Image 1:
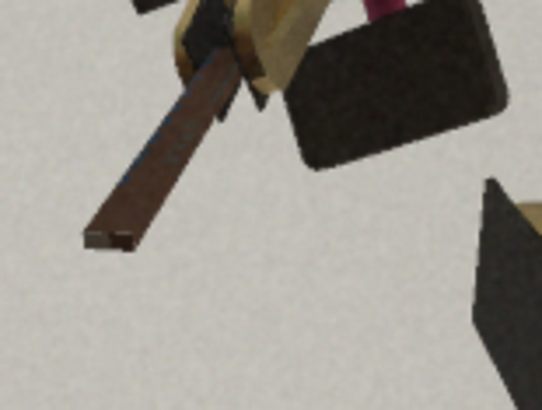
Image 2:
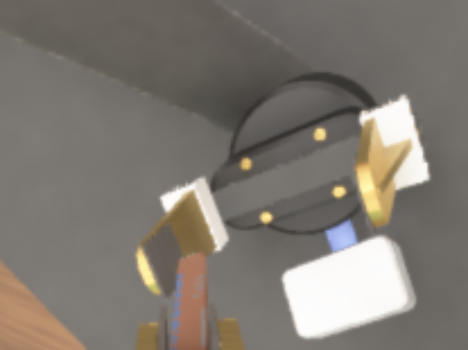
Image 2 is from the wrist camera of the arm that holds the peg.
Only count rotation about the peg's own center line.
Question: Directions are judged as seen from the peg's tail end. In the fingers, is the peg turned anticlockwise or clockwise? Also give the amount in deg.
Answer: 19° anticlockwise
